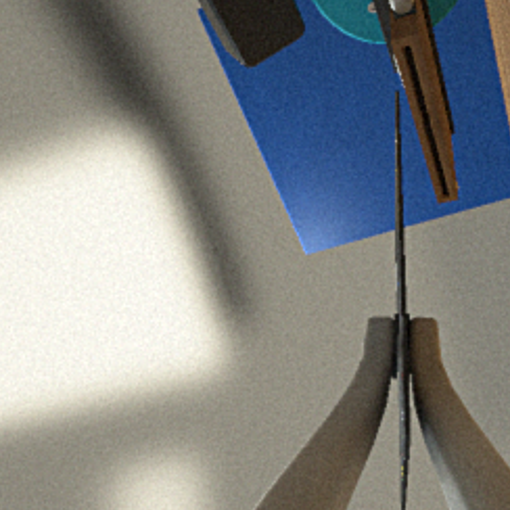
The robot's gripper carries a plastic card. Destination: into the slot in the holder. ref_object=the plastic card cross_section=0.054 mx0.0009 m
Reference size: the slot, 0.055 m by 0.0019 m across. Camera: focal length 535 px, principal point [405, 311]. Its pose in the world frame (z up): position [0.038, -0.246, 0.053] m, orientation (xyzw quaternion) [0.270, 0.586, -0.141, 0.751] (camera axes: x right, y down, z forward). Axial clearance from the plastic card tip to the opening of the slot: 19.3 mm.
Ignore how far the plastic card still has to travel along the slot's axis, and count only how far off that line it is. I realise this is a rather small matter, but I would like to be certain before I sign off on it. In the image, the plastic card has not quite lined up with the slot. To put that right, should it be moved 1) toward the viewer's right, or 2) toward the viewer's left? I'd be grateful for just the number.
1
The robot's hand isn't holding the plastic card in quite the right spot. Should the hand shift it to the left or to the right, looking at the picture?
It should shift it to the right.
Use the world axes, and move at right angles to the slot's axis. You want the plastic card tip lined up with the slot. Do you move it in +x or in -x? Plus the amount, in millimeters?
+x, 2.8 mm
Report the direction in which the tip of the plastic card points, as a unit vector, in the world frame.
[0.00, -1.00, -0.08]
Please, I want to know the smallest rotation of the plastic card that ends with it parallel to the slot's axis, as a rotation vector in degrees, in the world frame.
[0, 0, 0]
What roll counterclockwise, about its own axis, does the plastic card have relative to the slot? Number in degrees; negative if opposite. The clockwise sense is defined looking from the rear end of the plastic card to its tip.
-16
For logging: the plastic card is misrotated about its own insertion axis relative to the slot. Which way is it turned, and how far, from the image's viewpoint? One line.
clockwise 16 degrees
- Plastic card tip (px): [396, 176]
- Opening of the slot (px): [429, 132]
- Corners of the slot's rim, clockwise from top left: [403, 49], [410, 47], [449, 194], [443, 195]
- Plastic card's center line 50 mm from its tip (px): [400, 327]
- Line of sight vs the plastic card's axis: 42 deg
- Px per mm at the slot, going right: 3.3
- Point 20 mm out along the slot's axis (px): [433, 177]
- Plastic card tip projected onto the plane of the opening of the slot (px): [395, 132]
